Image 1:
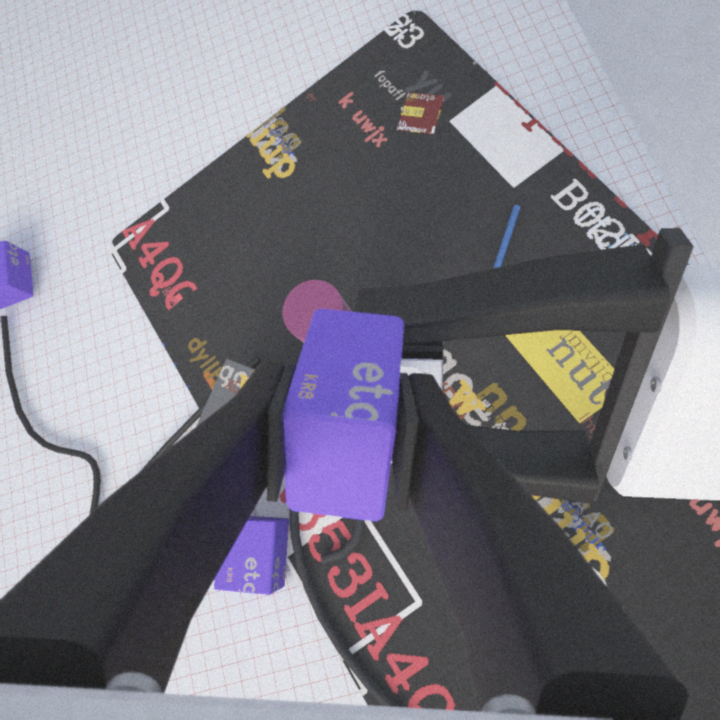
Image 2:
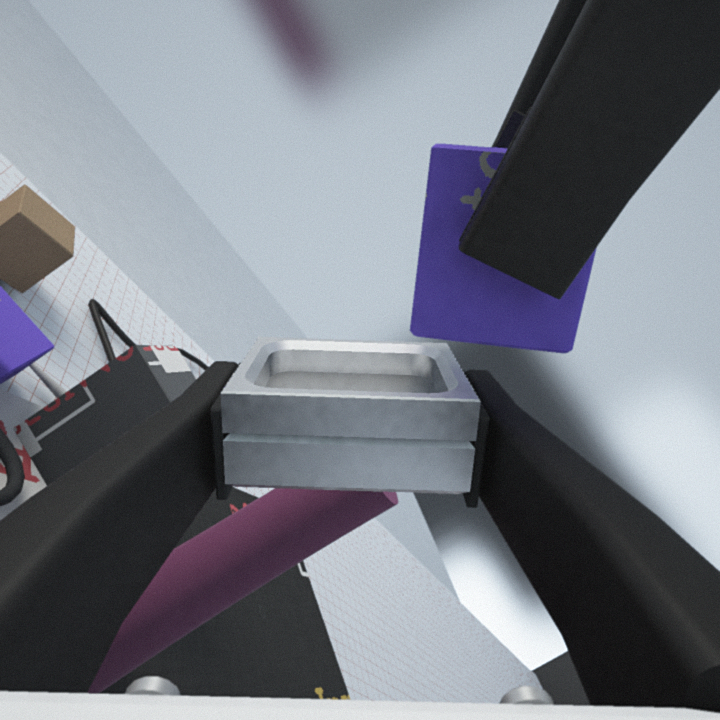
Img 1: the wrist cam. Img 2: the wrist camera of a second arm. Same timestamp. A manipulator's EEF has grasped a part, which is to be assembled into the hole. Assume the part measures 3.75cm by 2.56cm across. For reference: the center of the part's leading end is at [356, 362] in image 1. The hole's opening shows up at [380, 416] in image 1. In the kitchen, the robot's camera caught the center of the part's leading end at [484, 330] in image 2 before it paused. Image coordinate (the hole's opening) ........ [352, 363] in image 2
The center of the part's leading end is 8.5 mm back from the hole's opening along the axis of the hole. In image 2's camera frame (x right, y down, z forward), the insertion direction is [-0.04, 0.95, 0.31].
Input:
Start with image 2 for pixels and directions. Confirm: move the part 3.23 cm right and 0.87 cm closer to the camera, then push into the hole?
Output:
Not yet. That move goes the wrong way. Swing the part's back end 3 degrees left, pivoting on its leading end. Turn it 8 degrees counterclockwise, as seen from its back end. Shift the part 3.23 cm left and 0.87 cm closer to the camera. Then push it straight in.
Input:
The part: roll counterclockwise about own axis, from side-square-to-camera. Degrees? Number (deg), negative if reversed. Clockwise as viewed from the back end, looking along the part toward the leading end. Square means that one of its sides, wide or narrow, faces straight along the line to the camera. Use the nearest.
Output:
8
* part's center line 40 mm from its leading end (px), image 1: [336, 467]
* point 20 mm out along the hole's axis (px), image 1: [372, 461]
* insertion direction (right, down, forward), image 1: [0.15, -0.66, 0.73]
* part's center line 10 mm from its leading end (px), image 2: [491, 291]
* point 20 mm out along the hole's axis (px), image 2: [355, 283]
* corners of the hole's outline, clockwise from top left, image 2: [272, 341], [432, 347], [453, 390], [248, 383]
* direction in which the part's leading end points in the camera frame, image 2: [-0.08, 0.93, 0.35]
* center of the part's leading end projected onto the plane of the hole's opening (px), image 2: [481, 362]
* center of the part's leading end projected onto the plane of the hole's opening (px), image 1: [360, 344]
